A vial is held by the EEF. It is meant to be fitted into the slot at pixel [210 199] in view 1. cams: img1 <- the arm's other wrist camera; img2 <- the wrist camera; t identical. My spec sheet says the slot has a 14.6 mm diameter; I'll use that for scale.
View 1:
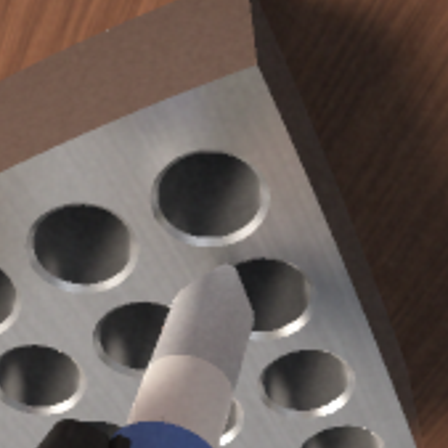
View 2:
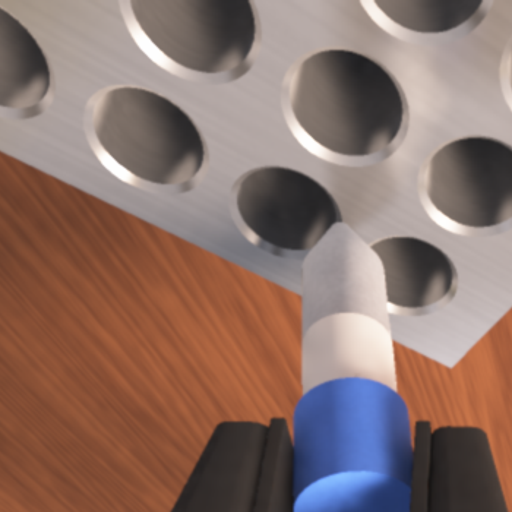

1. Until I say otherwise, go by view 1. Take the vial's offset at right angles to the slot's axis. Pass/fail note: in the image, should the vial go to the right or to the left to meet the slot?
To the left
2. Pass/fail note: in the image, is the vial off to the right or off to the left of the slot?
Off to the right
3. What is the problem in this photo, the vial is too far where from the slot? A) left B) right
B
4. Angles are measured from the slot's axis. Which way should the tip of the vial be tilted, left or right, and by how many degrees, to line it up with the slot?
Left, 12 degrees
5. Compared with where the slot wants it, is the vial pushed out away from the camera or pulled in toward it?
Pushed out
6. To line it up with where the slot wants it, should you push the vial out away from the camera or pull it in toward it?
Pull in
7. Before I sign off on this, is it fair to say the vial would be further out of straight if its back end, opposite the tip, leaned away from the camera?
No
